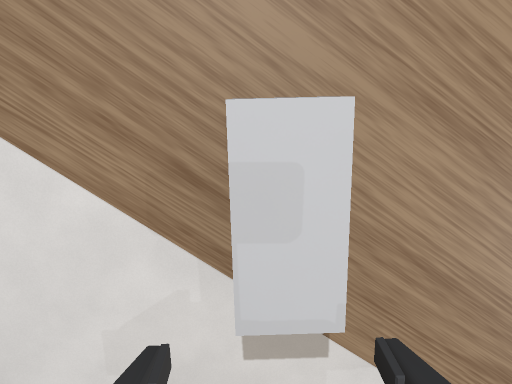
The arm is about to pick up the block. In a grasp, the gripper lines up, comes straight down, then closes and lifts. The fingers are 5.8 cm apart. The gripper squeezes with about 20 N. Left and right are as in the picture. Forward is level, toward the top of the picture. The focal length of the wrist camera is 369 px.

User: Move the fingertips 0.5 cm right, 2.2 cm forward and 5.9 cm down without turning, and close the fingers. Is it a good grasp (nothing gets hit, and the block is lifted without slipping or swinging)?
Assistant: Yes
